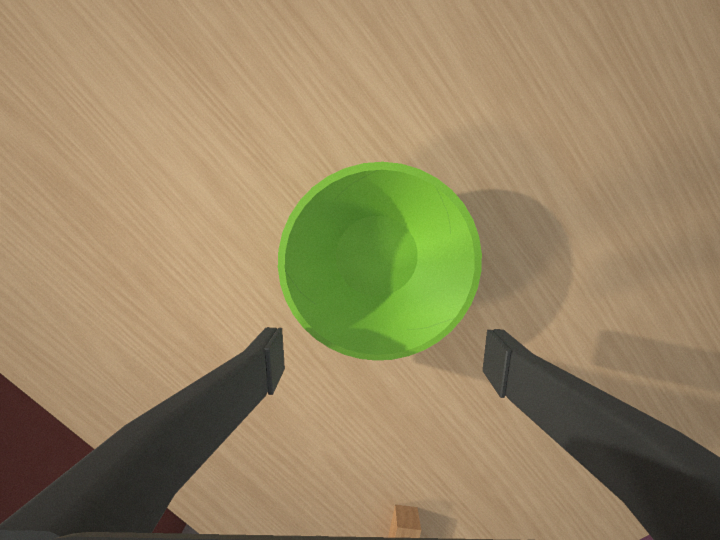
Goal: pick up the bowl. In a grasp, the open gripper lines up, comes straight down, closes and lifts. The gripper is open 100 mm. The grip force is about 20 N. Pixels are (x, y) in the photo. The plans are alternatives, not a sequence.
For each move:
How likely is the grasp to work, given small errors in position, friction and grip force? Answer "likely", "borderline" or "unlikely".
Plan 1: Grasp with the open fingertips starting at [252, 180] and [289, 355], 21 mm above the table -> unlikely
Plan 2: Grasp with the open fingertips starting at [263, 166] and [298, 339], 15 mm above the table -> unlikely
